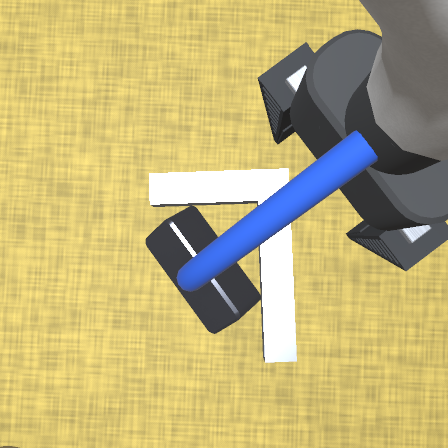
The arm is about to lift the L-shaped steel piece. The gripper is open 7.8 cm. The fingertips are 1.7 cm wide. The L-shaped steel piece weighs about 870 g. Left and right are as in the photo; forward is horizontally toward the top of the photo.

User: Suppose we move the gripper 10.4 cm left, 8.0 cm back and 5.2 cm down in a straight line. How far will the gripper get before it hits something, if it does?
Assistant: About 8.2 cm
